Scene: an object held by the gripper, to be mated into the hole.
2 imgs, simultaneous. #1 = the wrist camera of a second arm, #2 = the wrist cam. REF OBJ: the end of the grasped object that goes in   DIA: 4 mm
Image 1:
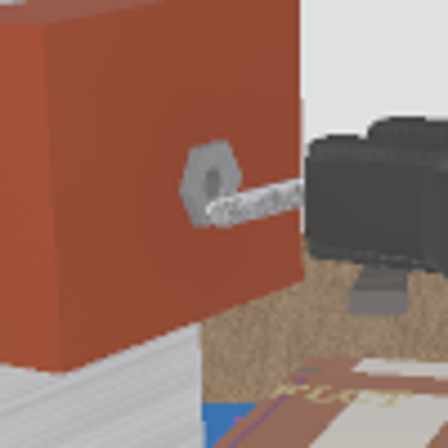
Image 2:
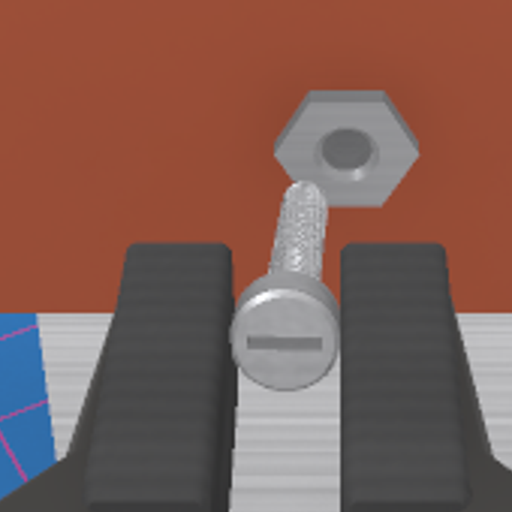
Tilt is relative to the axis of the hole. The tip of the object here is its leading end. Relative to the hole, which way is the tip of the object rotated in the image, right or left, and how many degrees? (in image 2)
Right, 2 degrees
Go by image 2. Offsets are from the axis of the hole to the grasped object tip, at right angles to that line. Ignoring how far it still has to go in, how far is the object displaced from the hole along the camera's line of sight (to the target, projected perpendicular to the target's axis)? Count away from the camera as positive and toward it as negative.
+3.2 mm
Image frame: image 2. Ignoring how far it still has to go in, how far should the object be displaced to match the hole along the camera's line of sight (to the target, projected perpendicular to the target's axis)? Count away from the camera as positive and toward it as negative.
-3.2 mm
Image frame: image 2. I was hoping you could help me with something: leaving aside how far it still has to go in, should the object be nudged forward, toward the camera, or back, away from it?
forward
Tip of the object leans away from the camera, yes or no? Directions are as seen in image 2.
Yes
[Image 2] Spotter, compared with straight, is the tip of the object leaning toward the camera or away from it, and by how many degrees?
Away from the camera, 17°
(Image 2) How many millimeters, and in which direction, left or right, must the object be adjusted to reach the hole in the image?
3.6 mm, right
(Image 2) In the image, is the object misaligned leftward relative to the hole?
Yes
